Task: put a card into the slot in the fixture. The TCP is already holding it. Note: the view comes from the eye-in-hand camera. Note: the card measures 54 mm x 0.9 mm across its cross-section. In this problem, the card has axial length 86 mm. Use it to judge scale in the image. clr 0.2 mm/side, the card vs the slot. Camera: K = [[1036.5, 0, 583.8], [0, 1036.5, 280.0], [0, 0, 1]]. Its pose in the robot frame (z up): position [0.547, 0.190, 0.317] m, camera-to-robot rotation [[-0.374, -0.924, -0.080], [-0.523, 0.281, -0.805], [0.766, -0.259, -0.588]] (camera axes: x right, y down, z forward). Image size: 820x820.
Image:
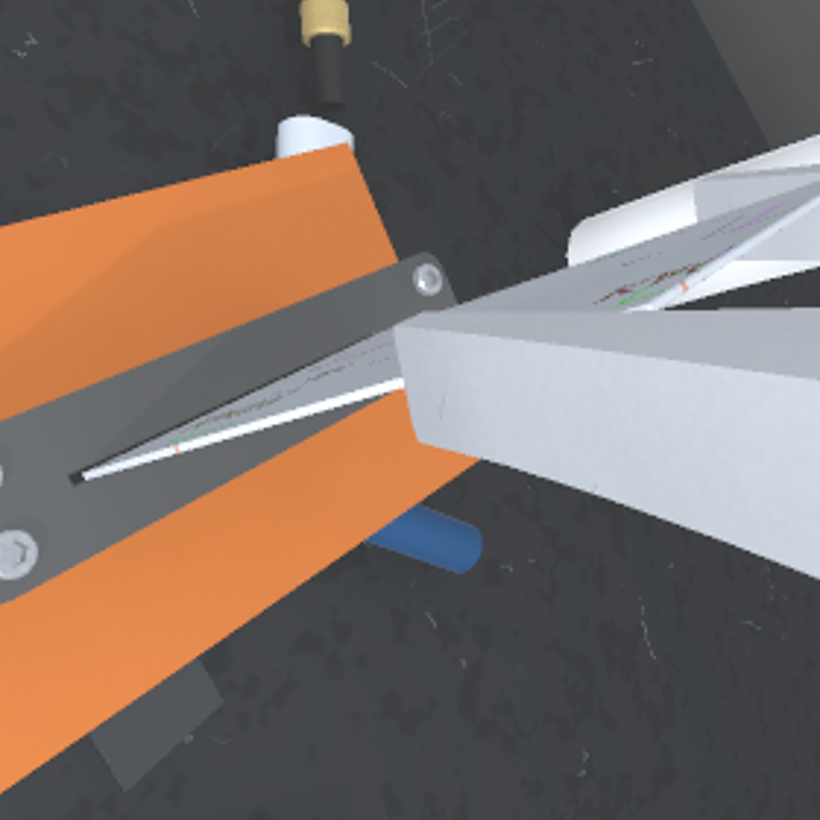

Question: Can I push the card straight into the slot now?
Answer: Yes. It's lined up and straight, so push it straight in.
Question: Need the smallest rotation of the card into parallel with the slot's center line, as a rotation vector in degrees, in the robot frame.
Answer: [0, 0, 0]
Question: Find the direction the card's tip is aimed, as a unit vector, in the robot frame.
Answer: [0.00, 0.00, -1.00]
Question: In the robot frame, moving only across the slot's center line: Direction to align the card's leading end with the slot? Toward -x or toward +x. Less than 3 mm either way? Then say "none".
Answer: none
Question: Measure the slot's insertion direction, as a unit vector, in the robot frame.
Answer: [0.00, 0.00, -1.00]
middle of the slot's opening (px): [245, 397]
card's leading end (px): [255, 395]
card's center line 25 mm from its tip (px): [368, 358]
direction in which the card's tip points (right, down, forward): [-0.77, 0.25, 0.59]
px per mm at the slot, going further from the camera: 6.0
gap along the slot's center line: 2 mm
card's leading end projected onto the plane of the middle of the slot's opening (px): [245, 398]
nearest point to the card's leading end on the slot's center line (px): [255, 394]
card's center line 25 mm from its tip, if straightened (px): [367, 357]
